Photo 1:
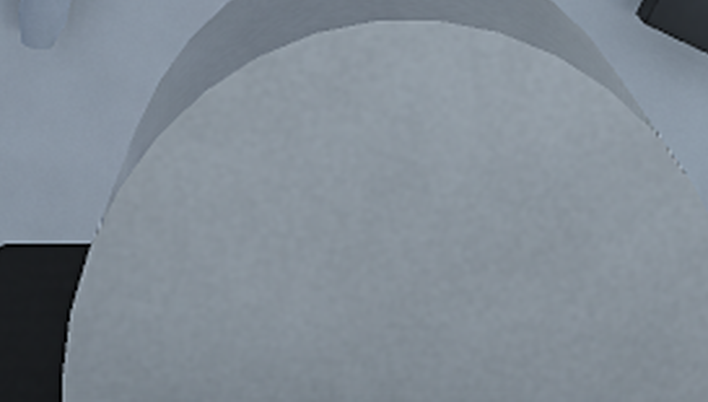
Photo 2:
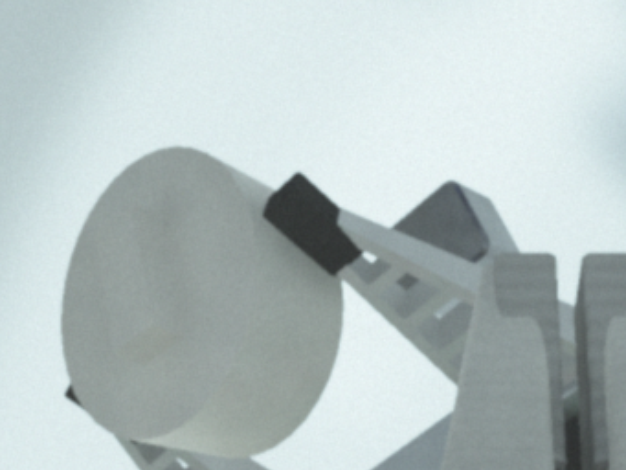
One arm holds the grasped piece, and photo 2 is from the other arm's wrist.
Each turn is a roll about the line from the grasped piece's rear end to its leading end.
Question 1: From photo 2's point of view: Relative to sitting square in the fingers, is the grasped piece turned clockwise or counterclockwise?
clockwise

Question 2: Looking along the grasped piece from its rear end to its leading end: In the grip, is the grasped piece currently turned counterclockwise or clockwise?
counterclockwise

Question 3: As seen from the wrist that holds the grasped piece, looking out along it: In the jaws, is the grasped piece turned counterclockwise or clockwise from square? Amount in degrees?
5.0° counterclockwise
